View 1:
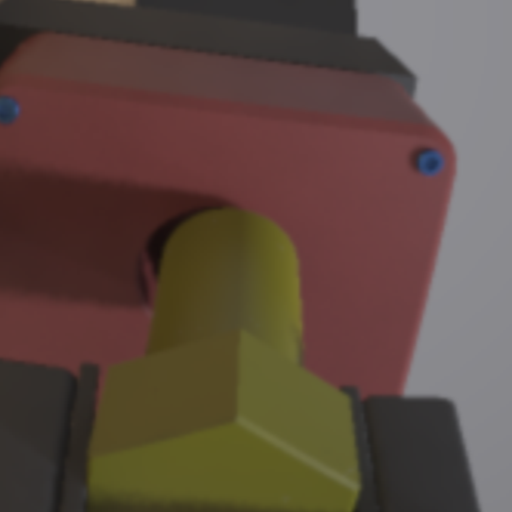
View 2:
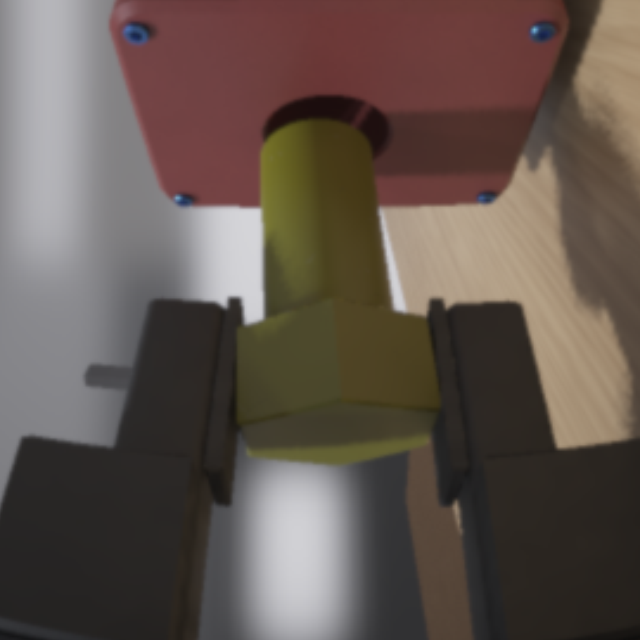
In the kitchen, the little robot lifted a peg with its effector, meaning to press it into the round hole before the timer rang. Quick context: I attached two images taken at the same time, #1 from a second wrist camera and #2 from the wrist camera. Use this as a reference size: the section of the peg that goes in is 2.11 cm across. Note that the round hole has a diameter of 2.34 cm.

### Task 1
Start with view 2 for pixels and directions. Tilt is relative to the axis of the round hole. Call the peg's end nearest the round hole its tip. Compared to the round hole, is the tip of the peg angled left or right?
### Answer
Left.
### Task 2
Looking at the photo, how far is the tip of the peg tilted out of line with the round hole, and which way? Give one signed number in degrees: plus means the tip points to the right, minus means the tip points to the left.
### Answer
-3°
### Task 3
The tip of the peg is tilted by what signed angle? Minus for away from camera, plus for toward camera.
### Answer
-6°
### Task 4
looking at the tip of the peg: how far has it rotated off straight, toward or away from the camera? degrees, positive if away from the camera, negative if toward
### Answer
+6°
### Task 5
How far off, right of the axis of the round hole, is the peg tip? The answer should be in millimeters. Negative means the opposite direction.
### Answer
-2
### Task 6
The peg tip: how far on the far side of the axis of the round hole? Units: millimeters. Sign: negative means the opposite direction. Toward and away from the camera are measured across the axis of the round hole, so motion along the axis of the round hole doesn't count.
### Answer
+3
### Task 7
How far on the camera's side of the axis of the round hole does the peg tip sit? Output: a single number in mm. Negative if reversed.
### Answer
-3
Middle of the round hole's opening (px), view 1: (212, 278)
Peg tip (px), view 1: (229, 267)
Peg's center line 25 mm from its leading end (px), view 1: (224, 363)
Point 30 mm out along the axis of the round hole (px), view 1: (218, 376)
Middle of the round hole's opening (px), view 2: (327, 135)
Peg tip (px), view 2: (316, 157)
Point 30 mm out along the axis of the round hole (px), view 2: (330, 280)
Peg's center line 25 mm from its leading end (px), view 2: (325, 269)
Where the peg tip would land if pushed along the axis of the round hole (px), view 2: (316, 146)
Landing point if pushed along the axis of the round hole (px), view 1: (229, 260)
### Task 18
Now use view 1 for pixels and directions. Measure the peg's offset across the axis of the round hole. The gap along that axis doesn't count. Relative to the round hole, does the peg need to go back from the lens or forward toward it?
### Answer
Back from the lens, 3 mm.
